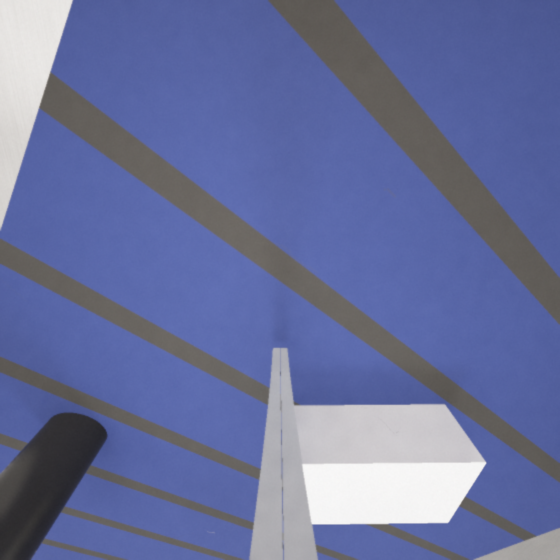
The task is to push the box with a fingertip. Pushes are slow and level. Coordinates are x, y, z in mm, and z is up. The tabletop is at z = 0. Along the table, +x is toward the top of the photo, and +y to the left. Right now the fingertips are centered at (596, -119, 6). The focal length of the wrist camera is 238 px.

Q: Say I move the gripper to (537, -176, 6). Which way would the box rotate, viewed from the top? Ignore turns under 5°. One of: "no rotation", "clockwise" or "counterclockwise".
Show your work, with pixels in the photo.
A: The push goes from (280, 355) to (389, 440).
In the photo, it goes mostly right.
The center of mass is at (366, 463). Projected to the push's height, it's at (362, 448).
The push's line passes above the center of mass.
Pushing right, above the center of mass, turns it clockwise.
Answer: clockwise

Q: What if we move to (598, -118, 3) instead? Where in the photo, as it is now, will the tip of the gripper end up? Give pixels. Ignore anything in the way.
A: (278, 347)
